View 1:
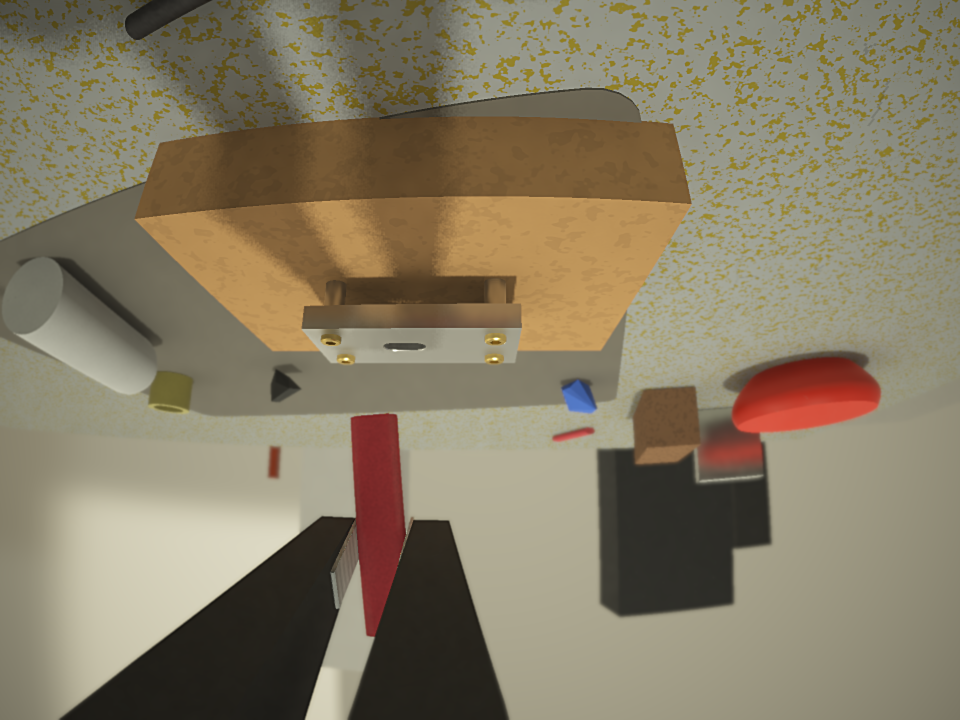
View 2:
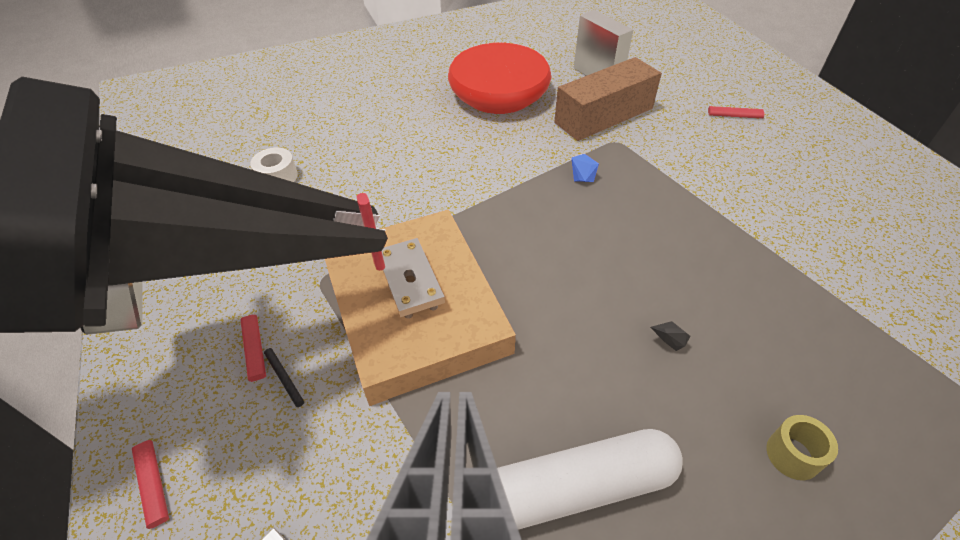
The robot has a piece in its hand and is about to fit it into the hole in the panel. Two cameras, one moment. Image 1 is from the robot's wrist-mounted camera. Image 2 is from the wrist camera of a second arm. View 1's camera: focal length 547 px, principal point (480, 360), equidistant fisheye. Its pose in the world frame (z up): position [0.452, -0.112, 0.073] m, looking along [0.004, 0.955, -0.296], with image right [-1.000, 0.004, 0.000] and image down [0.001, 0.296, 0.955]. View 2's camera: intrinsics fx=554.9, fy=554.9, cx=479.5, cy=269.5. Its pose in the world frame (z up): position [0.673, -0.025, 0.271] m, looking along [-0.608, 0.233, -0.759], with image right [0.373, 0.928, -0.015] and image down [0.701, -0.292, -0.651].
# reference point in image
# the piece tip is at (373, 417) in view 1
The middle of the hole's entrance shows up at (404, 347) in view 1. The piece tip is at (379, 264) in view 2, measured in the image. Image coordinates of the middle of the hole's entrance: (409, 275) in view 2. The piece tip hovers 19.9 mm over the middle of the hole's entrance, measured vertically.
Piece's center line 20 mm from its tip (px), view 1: (380, 517)
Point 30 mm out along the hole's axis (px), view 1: (400, 474)
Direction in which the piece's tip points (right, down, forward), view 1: [-0.10, -0.95, 0.30]
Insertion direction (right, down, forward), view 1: [0.00, -0.96, 0.30]
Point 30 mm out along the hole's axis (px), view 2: (403, 238)
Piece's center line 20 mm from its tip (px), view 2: (372, 235)
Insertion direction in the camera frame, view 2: [0.01, 0.65, 0.76]
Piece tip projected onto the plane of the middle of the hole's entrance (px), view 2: (384, 288)
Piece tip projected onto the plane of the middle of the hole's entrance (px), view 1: (379, 323)
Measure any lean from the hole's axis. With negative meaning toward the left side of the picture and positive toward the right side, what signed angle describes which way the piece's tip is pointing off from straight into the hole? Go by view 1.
-5°
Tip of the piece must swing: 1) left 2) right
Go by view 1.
2
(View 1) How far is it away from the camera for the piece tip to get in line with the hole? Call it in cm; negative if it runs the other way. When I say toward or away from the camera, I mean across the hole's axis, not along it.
1.46
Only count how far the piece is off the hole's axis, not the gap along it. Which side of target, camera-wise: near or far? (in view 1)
Near.
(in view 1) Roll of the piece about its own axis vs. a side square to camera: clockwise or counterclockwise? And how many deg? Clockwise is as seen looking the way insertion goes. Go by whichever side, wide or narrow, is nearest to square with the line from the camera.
10° counterclockwise
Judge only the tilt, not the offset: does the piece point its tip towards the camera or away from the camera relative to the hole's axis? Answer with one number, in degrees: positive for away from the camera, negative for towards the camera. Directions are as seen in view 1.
1
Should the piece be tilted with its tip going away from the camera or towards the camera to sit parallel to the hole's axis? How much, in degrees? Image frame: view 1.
1° towards
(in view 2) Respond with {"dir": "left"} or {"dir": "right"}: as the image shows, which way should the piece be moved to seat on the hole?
{"dir": "right"}
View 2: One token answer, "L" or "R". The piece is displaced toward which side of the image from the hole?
L
